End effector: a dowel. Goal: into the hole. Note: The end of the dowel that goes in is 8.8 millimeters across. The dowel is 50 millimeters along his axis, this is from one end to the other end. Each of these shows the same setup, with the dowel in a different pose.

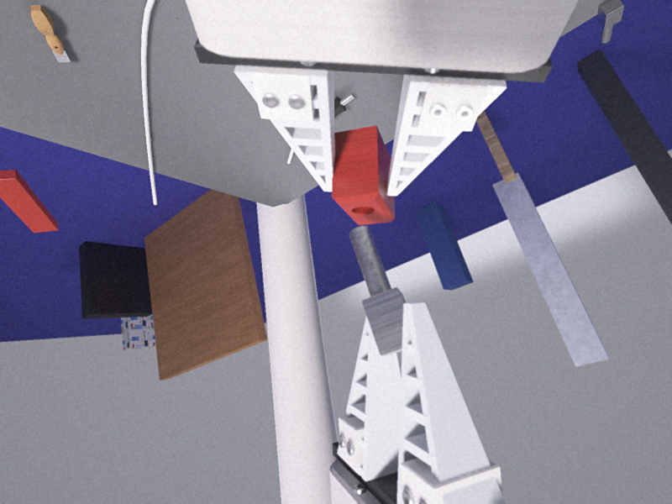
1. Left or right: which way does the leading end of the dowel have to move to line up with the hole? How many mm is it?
2.0 mm right
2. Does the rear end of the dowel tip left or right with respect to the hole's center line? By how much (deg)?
18° right
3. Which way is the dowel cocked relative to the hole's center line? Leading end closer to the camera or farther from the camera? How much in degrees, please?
7° farther
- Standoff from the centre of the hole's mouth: 11.7 mm

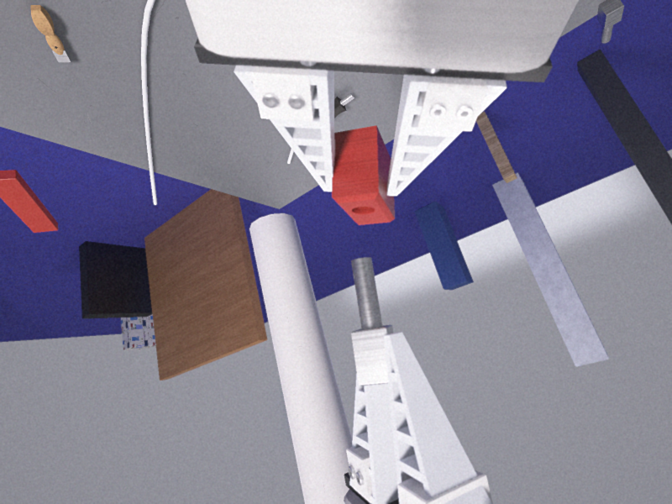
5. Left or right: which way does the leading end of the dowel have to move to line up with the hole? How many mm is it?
1.2 mm right
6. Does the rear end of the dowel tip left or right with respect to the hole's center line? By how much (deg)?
8° right
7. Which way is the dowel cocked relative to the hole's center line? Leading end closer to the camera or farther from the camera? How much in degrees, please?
4° closer
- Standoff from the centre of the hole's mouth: 22.0 mm

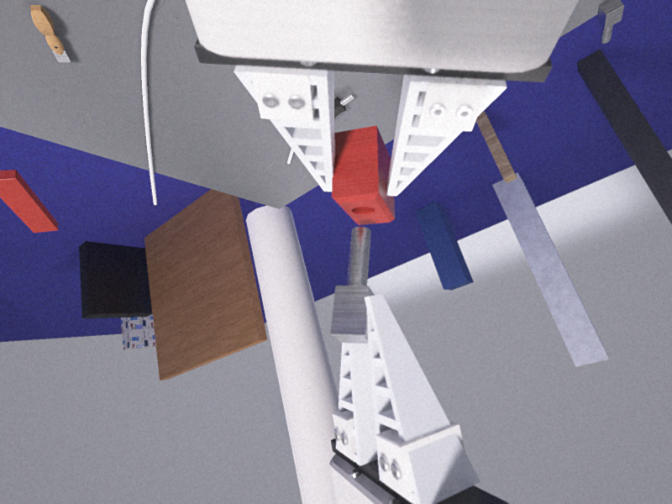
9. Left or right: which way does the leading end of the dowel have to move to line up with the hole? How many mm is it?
1.0 mm right
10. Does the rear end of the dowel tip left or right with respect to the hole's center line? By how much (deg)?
5° left
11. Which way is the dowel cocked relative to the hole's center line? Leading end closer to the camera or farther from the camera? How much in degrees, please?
11° farther
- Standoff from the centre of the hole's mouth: 6.7 mm

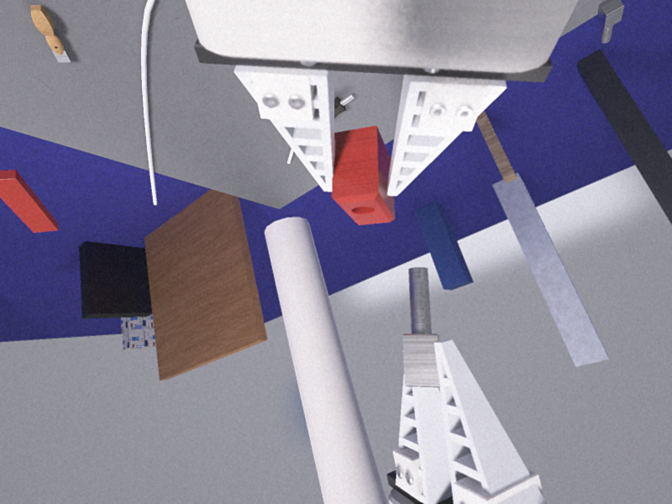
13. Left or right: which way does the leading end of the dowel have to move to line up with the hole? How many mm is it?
23.3 mm left
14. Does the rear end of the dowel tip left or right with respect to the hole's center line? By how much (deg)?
0°
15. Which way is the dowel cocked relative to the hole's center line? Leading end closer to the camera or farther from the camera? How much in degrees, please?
0°
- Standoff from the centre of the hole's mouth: 24.1 mm

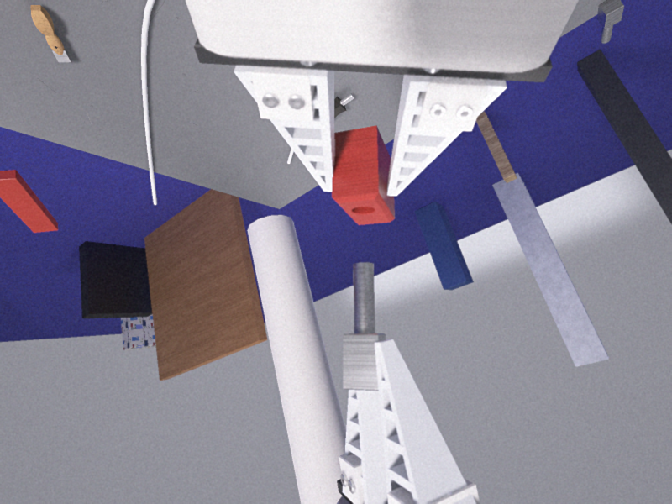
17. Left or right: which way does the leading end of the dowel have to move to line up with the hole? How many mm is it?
0.4 mm right
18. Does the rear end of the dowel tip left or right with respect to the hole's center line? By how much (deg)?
0°
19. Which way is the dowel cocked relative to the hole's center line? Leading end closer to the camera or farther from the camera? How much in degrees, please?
1° closer
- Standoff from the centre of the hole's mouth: 23.9 mm

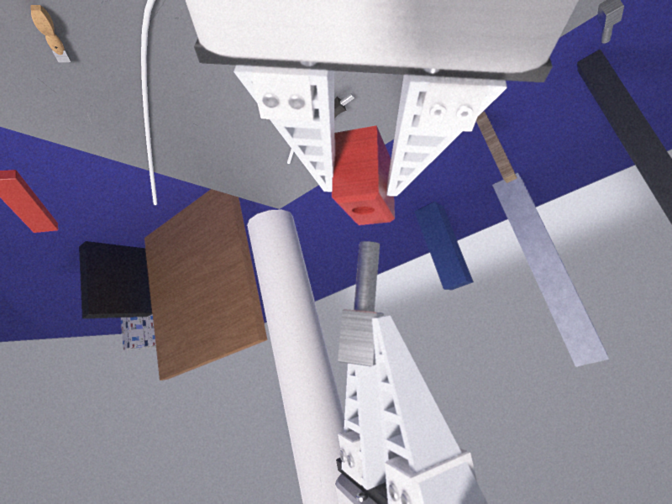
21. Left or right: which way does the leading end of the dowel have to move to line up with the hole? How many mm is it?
2.4 mm left
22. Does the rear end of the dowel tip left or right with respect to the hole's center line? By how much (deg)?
6° left
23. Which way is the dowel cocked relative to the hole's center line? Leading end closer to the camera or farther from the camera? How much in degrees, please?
4° closer
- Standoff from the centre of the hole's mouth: 14.9 mm

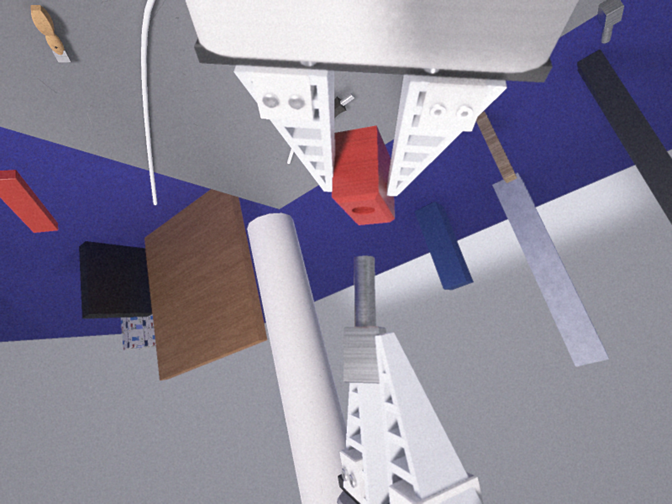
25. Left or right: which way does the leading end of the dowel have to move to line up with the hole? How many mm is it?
0.0 mm
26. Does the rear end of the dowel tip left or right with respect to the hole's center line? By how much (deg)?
0°
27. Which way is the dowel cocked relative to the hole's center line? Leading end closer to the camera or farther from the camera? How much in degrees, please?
0°
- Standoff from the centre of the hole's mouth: 21.3 mm

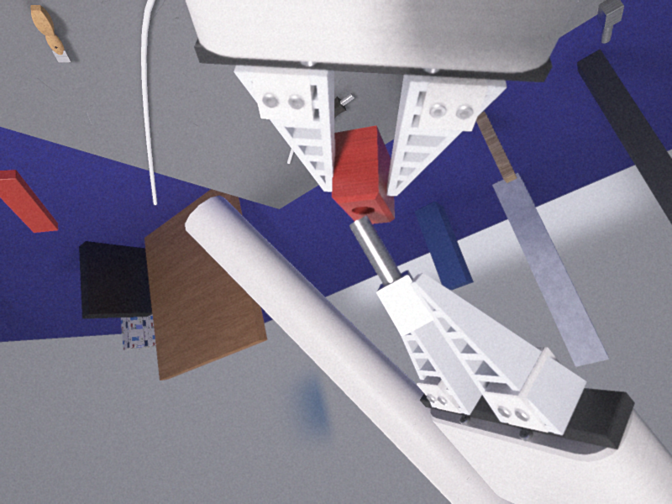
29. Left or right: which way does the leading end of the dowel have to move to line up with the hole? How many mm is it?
2.3 mm right
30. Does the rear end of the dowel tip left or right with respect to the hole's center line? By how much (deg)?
29° right
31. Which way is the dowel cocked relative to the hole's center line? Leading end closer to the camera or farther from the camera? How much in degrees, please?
14° closer
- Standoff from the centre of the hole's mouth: 6.5 mm
